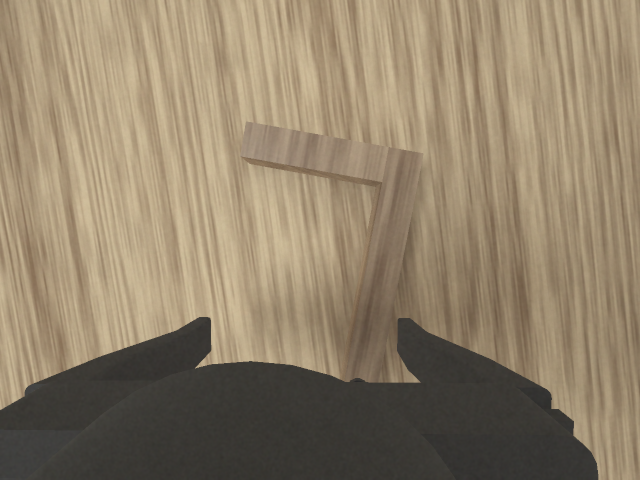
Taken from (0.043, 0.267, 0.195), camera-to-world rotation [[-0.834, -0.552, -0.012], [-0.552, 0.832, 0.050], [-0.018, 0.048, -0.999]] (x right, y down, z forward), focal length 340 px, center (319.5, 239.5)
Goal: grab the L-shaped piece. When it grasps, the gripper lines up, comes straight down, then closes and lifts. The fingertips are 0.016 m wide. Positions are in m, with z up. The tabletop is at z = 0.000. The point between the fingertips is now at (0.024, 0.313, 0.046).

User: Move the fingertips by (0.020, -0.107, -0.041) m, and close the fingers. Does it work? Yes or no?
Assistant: No

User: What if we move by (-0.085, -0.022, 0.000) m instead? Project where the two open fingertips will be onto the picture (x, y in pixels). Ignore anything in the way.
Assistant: (397, 399) and (585, 401)

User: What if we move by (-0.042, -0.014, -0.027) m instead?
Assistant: (308, 340) and (467, 340)
